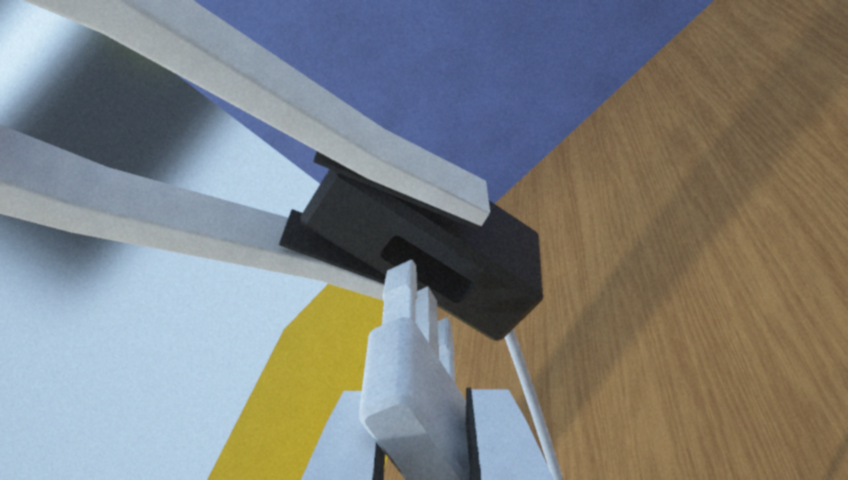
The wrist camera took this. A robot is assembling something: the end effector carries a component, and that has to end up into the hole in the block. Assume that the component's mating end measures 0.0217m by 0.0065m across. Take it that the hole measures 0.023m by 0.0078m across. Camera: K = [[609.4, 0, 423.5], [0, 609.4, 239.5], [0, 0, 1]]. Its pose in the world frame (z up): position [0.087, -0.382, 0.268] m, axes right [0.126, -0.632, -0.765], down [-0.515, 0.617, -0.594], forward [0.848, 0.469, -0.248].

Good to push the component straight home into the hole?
Not yet. Swing the component's back end 7 degrees to the left and 5 degrees away from the viewer, pivoting on its tip. Roll it 28 degrees anticlockwise, as seen from its back end. Shift the component 0.0036 m toward the viewer. Then push it straight in.

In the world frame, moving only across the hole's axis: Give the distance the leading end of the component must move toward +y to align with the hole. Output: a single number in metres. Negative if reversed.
-0.0033

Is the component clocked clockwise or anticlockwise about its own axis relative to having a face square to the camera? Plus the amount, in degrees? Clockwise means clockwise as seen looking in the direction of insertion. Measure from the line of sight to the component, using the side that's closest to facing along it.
anticlockwise, 28 degrees

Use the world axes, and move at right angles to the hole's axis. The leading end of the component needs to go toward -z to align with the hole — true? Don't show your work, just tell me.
no

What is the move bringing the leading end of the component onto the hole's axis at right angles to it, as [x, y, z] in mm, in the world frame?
[0.0, -3.3, 1.4]

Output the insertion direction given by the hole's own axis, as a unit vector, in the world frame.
[1.00, 0.00, 0.00]

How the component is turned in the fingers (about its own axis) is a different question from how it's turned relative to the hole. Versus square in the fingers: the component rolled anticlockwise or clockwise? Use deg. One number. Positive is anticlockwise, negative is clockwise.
27

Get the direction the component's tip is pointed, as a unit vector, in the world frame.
[0.99, 0.13, 0.06]

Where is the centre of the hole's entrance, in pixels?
x=427, y=270

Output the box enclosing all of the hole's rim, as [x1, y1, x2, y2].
[380, 235, 474, 303]

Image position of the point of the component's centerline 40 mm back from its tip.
x=419, y=426

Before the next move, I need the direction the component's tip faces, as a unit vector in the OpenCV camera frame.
[0.00, -0.46, 0.89]

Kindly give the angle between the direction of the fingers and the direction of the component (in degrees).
0 degrees

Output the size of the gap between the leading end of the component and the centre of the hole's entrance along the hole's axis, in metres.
0.0064 m

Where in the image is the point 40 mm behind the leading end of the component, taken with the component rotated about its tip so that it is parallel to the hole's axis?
x=390, y=436

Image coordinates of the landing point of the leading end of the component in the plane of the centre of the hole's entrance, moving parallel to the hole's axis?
x=423, y=282
